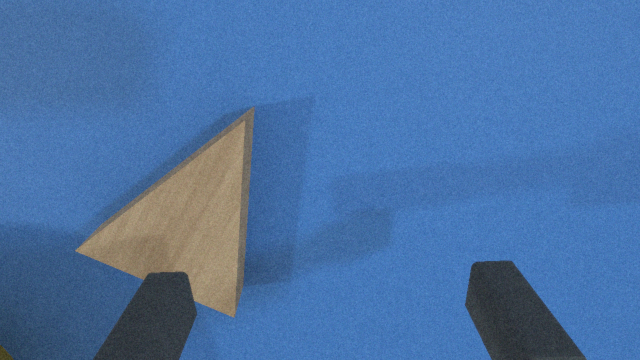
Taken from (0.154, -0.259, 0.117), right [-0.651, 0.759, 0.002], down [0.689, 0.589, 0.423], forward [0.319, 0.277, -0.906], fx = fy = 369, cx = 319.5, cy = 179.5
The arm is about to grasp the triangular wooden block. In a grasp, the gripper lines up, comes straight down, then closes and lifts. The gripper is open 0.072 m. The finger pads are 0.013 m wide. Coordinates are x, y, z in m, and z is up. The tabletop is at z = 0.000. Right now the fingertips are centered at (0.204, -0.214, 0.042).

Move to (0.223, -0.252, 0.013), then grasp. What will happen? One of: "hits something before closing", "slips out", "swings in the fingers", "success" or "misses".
success

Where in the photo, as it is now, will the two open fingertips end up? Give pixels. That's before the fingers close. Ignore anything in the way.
(87, 205) and (309, 197)

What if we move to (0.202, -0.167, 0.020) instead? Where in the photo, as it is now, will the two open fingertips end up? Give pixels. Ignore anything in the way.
(328, 314) and (534, 307)

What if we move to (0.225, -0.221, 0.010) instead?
(169, 255) and (372, 248)
